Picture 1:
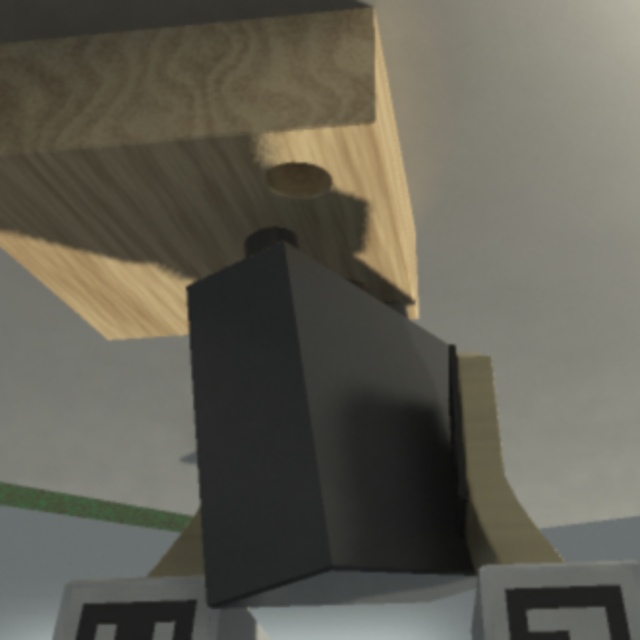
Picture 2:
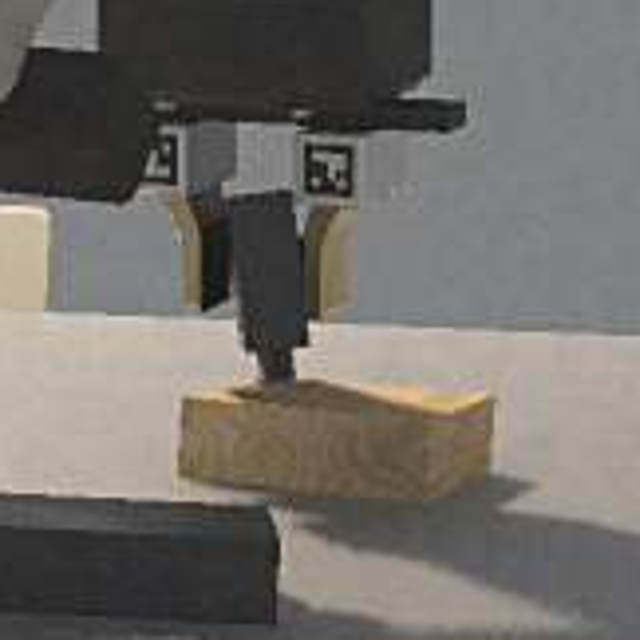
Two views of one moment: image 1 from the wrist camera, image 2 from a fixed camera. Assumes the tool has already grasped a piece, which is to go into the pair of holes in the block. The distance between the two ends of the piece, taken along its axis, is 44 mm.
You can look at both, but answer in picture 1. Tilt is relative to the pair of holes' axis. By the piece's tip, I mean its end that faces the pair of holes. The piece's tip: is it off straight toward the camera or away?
Away, by 2°.

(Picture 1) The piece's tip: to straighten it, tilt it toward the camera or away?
Toward, by 2°.

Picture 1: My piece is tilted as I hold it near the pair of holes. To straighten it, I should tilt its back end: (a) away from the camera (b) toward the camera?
a

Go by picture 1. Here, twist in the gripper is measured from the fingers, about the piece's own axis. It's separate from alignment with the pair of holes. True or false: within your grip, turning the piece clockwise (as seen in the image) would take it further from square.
False

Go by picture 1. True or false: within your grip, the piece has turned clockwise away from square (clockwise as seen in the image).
False

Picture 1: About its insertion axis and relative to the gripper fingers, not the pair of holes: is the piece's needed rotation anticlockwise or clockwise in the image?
clockwise

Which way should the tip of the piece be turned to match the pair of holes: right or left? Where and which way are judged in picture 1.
Right

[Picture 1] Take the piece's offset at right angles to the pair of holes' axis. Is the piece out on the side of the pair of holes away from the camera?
Yes

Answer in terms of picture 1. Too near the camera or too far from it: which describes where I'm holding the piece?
Too far from it.

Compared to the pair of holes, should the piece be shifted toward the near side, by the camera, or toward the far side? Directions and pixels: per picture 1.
Toward the near side, 7 mm.

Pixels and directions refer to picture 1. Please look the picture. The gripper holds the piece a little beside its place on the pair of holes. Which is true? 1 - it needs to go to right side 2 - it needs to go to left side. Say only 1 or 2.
2

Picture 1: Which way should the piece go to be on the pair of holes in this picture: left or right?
left

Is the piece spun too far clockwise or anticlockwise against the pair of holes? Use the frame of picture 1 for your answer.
anticlockwise

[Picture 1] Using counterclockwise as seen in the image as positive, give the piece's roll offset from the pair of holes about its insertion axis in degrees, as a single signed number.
21
